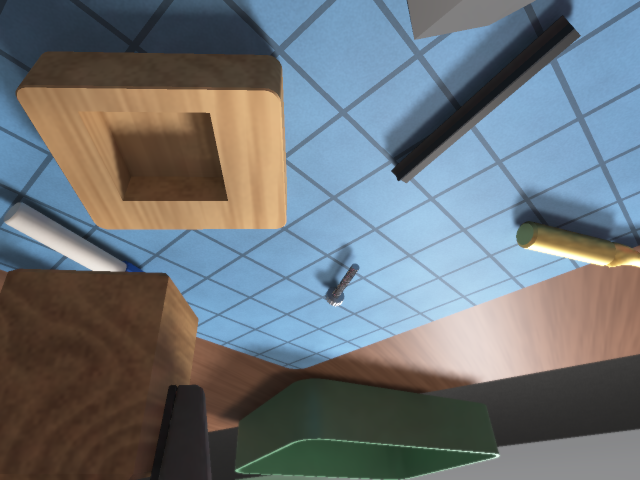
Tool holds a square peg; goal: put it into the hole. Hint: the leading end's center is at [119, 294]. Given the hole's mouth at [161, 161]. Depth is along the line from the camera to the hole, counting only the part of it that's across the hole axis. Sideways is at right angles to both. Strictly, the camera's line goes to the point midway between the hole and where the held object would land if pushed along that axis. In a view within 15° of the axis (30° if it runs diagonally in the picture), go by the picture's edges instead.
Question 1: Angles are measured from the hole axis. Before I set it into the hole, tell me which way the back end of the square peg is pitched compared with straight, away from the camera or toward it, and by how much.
Away from the camera by 10°

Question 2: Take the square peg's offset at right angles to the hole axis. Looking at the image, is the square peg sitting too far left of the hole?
Yes

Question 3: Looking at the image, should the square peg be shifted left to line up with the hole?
No

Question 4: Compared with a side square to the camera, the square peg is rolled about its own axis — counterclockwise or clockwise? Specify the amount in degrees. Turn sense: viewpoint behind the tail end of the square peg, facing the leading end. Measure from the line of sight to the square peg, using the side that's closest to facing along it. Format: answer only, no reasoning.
counterclockwise, 23°

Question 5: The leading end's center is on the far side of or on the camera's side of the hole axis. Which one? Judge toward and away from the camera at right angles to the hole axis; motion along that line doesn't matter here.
camera's side

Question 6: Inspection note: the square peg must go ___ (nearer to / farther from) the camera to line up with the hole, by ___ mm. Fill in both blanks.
Farther from, 1.2 mm

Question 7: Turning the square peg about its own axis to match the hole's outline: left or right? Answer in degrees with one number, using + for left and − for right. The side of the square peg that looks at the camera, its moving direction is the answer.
2

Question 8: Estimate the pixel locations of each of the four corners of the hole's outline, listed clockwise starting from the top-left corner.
[77, 111], [209, 112], [228, 200], [122, 200]

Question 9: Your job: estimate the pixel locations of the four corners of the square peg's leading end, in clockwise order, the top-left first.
[19, 268], [165, 272], [194, 313], [82, 311]

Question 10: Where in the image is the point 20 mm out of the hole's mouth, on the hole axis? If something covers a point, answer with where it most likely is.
[146, 212]

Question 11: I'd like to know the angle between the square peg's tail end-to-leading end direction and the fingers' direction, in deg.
15°

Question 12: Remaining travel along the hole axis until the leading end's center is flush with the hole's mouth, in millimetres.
45.6 mm

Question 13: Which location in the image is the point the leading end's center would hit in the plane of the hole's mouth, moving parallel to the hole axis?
[160, 157]

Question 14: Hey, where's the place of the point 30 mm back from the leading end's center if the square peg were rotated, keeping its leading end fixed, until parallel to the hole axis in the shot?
[75, 439]
